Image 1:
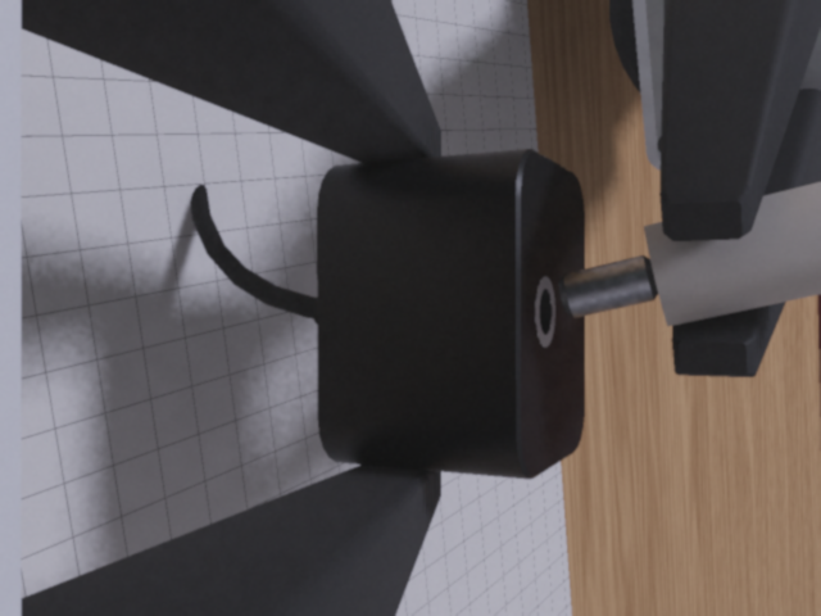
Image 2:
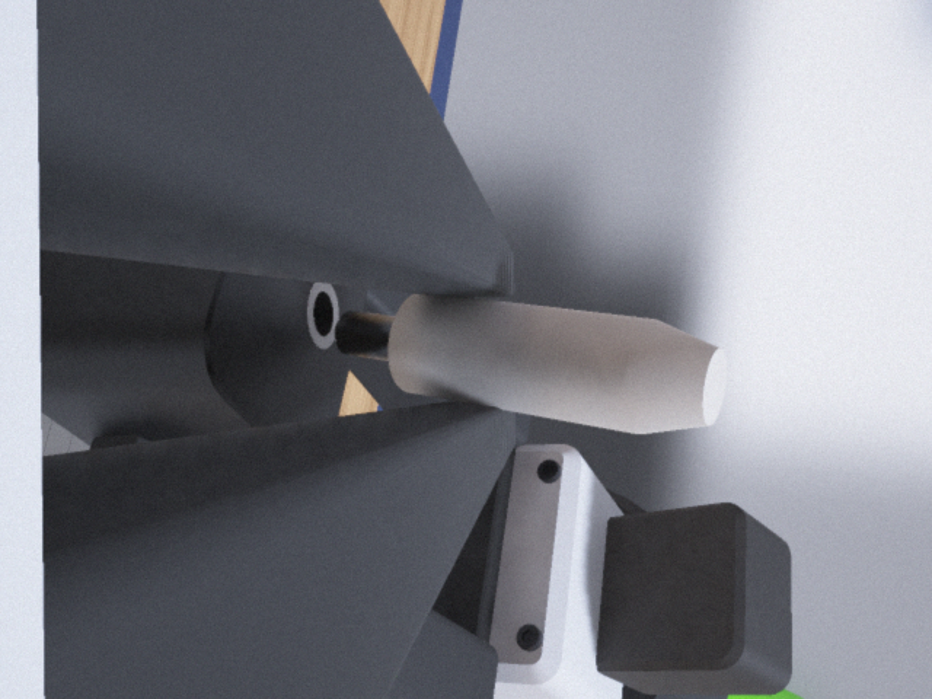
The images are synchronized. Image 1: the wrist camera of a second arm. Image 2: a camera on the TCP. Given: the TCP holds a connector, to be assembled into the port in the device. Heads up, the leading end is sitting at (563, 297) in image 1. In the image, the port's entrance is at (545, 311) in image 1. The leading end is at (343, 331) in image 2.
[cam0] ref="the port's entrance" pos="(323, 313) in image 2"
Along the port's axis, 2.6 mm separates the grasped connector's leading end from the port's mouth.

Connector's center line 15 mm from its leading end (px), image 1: (691, 267)
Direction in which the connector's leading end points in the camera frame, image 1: [-0.92, 0.22, 0.32]
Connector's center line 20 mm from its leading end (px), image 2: (483, 352)
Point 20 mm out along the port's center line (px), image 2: (476, 310)
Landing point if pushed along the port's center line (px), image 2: (324, 331)
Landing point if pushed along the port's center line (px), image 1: (542, 297)
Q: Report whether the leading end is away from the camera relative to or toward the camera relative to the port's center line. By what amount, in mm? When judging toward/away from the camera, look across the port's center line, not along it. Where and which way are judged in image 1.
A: 1.4 mm toward
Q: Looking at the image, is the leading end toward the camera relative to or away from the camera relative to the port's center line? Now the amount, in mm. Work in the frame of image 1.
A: 1.4 mm toward
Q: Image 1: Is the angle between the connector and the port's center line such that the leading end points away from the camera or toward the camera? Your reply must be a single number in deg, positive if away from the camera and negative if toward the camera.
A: -7
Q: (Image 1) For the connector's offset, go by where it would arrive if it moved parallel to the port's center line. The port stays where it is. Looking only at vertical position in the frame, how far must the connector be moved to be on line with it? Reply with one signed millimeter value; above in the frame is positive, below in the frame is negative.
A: -1.7 mm
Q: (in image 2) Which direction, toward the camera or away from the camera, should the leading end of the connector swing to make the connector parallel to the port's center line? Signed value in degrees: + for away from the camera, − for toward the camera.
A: -12
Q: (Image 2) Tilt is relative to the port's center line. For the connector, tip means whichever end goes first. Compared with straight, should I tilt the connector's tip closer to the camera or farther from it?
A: Closer to the camera.
